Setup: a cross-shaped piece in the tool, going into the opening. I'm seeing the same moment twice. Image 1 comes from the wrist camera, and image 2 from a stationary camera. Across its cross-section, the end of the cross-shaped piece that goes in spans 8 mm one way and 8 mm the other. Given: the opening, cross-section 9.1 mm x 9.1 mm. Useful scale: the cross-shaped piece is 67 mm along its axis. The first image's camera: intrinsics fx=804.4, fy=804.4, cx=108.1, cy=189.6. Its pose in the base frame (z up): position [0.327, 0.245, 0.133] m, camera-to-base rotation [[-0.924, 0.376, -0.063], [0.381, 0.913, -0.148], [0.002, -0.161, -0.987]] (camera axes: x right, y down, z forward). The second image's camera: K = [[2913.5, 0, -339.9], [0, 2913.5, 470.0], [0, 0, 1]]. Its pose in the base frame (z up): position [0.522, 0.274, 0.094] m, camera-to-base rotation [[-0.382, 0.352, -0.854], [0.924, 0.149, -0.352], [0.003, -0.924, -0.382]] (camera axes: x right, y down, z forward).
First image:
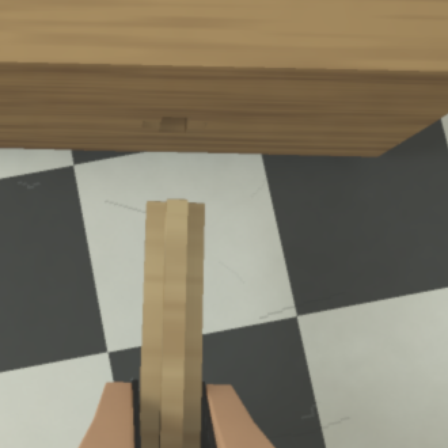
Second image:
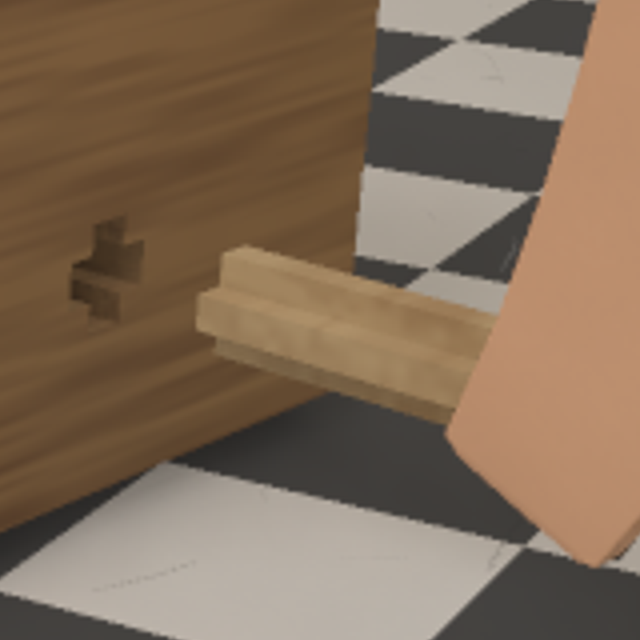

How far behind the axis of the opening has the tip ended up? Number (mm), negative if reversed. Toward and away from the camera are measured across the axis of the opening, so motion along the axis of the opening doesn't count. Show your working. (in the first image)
The first image: tip at (175, 203), opening at (174, 125)
The second image: tip at (228, 299), opening at (106, 275)
Let g be the gap along the axis, d the offset away from the first image's camera, and s the offset to the right in the first image
s ≈ 0.3 mm
In the first image it looks 10.8 mm out along the axis: 0.97 g + 0.24 d = 10.8
In the second image it looks -0.8 mm across the axis (down is positive): 0.89 d - 0.46 s = -0.8
Solving: g = 11.3 mm, d = -0.7 mm
So: -0.7

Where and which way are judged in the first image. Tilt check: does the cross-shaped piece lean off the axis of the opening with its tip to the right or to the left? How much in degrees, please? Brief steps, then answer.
Tip at (175, 203)
30 mm back along its center line: (169, 425)
If it were straight, that would be at (173, 425)
The difference has a component of 3.8 px to the left
At about 7.53 px/mm, that's 3.8 / 7.53 = 0.5 mm
Its rear end leans asin(0.5 / 30) = 1° that way, so its tip points to the right
So: Right, 1 deg
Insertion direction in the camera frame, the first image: [0.02, -0.99, 0.16]
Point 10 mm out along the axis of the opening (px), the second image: (211, 305)
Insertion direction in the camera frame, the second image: [-0.69, -0.28, 0.67]
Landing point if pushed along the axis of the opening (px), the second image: (109, 264)
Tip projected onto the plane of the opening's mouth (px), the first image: (175, 123)

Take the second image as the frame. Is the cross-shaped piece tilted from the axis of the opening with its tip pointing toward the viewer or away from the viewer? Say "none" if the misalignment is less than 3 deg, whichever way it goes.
none
